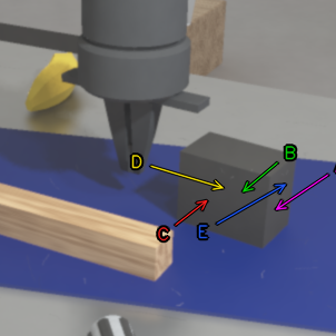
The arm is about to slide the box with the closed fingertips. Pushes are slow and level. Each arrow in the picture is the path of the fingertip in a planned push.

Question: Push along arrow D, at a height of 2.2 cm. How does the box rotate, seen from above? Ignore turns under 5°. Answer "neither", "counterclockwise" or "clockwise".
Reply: neither
